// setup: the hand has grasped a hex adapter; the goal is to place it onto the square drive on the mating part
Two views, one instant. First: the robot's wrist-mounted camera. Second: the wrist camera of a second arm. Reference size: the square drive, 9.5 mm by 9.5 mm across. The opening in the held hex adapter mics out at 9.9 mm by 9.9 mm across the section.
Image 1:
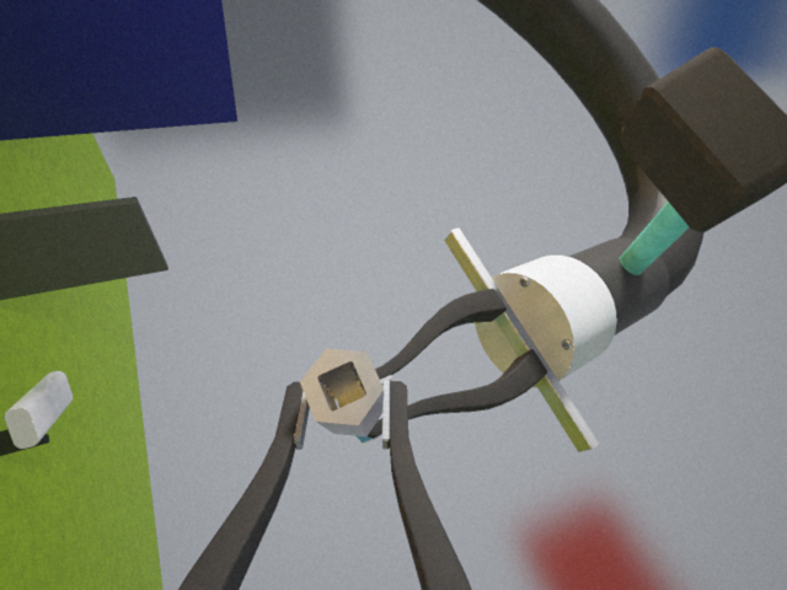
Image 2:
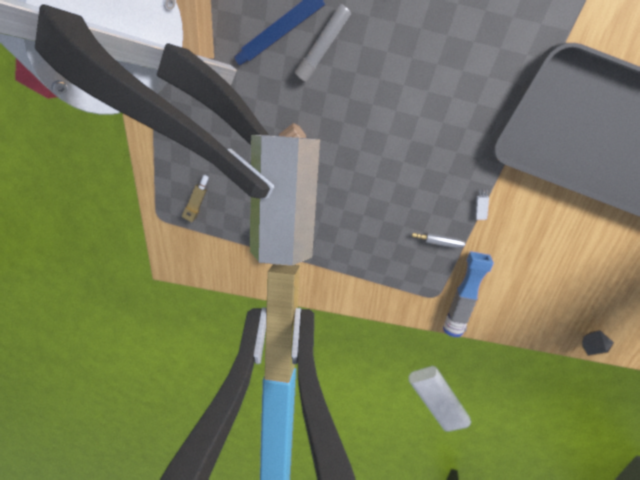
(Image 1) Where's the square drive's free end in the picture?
[353, 404]
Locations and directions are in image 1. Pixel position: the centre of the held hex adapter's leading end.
[353, 406]
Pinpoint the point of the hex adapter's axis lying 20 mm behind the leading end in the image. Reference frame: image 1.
[348, 397]
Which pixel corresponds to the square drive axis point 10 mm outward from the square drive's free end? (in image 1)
[350, 400]
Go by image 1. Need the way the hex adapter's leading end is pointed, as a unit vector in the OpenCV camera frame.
[-0.01, 0.37, 0.93]
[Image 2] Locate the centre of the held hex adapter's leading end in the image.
[280, 255]
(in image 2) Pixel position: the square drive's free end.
[284, 268]
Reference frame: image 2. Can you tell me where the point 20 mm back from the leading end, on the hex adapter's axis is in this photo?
[283, 196]
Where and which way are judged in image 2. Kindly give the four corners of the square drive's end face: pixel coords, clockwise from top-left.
[274, 262], [300, 265], [295, 275], [266, 271]
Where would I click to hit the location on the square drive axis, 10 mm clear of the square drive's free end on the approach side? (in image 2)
[285, 240]
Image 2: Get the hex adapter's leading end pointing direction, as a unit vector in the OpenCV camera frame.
[-0.07, 0.96, 0.28]
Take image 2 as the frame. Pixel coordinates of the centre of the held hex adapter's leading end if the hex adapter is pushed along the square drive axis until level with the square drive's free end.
[280, 268]
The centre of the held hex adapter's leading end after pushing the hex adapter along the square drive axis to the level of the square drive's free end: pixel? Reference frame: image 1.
[354, 408]
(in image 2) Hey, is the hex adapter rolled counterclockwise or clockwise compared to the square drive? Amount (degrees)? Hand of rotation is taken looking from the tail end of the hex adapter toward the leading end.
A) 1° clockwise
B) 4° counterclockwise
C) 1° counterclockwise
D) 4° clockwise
B
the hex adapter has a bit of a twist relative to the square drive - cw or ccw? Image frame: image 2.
ccw
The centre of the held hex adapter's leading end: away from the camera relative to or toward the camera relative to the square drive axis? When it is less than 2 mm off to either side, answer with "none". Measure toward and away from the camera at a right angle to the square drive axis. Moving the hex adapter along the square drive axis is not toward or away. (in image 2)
none
